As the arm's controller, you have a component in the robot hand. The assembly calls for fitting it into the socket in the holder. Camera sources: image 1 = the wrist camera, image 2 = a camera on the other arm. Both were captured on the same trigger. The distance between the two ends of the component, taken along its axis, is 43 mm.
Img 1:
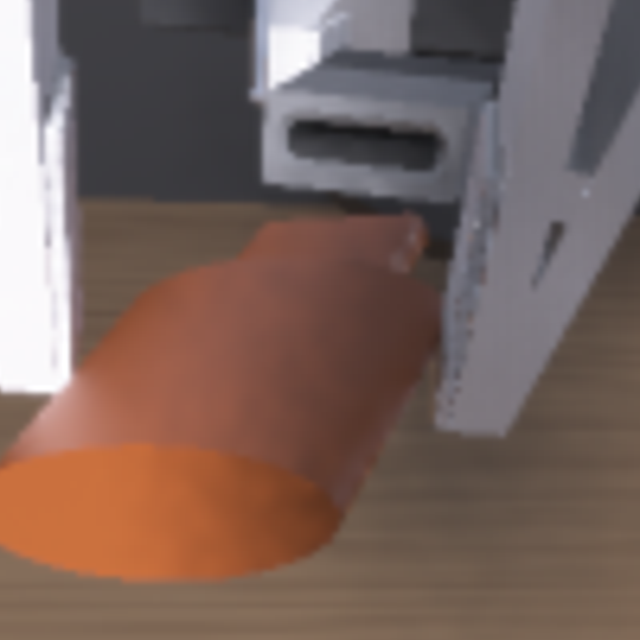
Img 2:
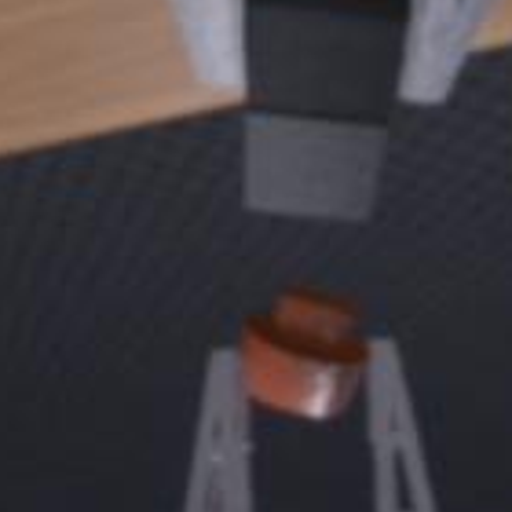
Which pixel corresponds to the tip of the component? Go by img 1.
[343, 234]
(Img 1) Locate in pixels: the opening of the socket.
[361, 146]
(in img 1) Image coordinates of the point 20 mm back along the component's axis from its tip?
[263, 350]
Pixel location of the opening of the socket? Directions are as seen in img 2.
[308, 194]
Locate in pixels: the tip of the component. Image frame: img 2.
[319, 299]
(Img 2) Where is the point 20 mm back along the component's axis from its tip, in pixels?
[304, 347]
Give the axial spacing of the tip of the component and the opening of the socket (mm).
25.4
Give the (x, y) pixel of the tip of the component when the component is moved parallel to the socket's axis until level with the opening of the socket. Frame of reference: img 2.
[335, 187]
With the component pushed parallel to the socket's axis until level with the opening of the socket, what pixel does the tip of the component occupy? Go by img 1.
[401, 176]
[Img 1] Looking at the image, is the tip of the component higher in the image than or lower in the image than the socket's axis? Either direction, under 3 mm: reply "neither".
neither
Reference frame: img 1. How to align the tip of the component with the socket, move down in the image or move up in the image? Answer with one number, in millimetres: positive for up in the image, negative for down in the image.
2.1
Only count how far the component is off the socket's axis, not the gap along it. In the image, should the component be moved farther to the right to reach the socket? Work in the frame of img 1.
No
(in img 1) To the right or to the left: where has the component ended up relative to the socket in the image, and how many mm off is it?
To the right, 3.6 mm
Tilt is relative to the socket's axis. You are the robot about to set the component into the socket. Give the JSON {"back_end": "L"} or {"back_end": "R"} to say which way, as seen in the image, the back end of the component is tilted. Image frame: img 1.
{"back_end": "L"}
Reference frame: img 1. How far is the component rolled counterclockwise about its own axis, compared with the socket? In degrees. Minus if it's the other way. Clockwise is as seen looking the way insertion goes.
10
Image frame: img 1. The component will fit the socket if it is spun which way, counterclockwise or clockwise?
clockwise
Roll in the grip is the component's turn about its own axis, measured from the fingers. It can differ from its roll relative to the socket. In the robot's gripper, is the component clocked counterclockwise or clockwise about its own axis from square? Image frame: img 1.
Counterclockwise
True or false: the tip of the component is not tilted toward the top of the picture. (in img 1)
False
